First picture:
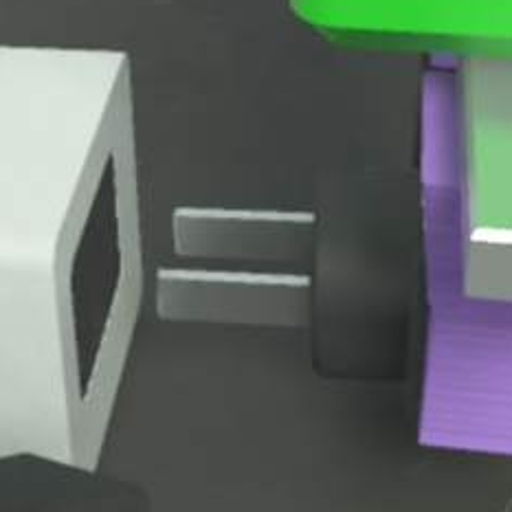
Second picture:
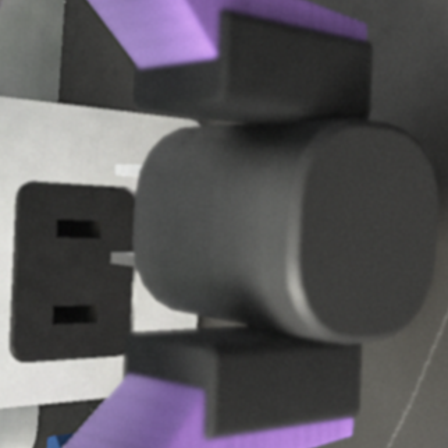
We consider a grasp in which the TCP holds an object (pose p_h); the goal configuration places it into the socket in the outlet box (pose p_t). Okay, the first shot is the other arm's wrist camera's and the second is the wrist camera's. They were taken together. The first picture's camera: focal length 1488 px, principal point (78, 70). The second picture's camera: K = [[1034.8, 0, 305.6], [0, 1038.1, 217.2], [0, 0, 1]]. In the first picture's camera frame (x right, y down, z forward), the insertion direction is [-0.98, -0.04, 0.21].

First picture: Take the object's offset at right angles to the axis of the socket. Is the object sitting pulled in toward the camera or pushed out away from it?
Pushed out away from the camera, 9.8 mm.
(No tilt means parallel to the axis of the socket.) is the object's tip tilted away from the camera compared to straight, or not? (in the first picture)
yes
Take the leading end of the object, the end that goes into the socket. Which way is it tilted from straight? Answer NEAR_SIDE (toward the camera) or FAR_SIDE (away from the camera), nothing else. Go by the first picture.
FAR_SIDE
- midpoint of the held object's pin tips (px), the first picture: (166, 262)
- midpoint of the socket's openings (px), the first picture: (98, 272)
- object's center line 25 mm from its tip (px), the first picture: (370, 272)
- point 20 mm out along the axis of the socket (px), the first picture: (266, 285)
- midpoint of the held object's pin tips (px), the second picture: (130, 214)
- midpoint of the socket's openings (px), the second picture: (77, 271)
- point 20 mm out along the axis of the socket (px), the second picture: (154, 281)
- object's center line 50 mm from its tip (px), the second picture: (367, 232)
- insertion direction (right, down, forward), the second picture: [-0.68, -0.03, 0.73]
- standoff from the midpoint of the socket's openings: 6.6 mm
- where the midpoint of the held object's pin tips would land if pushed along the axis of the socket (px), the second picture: (106, 213)
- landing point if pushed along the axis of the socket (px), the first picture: (114, 258)
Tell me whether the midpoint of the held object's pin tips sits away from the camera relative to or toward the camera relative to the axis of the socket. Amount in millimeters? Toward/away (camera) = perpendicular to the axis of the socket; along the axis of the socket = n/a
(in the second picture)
away, 4.1 mm
